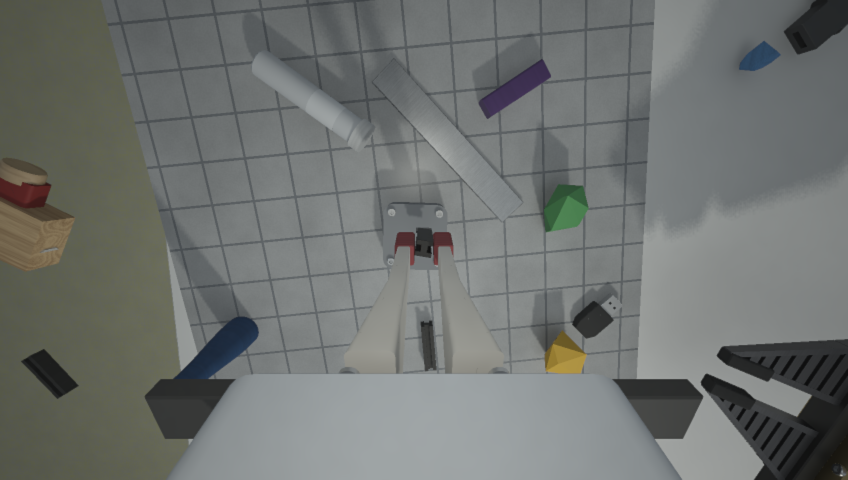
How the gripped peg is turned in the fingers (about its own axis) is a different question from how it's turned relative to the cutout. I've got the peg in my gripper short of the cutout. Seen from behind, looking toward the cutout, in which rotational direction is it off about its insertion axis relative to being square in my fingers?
Clockwise

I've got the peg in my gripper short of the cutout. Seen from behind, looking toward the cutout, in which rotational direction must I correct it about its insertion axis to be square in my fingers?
Counter-clockwise

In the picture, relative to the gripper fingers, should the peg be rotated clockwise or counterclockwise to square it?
It should be rotated counterclockwise.

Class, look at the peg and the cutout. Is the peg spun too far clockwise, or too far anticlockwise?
clockwise

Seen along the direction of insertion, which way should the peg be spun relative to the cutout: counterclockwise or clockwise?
It should be spun counterclockwise.

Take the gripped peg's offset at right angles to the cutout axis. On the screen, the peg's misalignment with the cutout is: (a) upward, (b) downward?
(a) upward

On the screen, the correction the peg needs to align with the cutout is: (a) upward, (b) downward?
(b) downward
